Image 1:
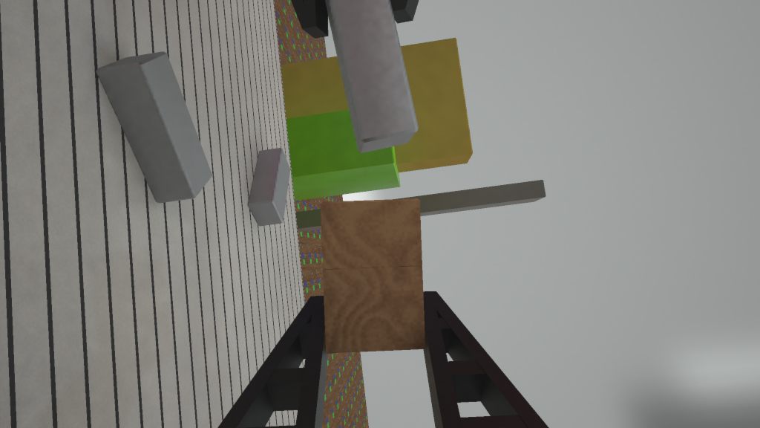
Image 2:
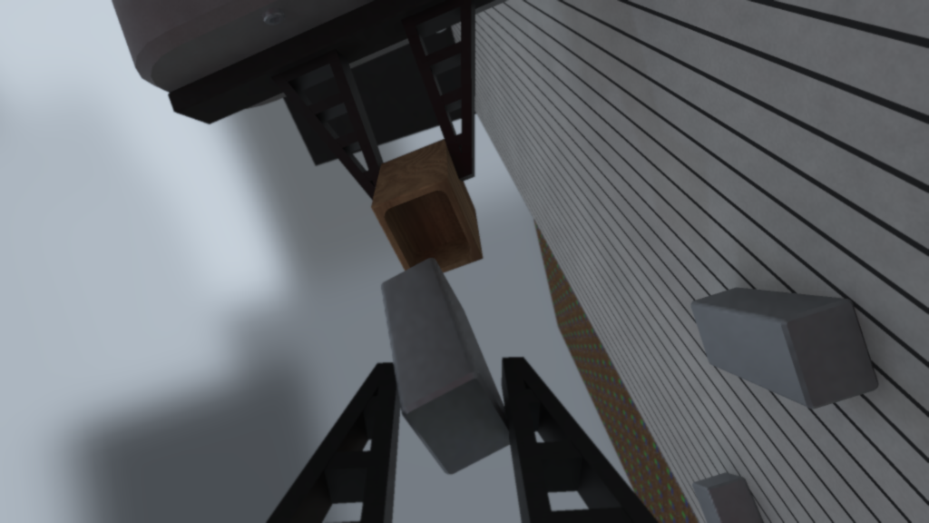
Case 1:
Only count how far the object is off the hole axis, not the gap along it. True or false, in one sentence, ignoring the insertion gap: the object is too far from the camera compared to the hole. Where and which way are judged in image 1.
True, it is too far from the camera.
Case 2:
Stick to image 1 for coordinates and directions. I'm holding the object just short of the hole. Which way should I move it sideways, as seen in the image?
Left.
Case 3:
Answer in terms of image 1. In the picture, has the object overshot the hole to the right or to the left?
It has overshot to the right.
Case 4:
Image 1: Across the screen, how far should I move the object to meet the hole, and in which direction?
4.2 mm to the left
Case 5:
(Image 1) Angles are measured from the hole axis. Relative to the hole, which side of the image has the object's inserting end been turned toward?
Right
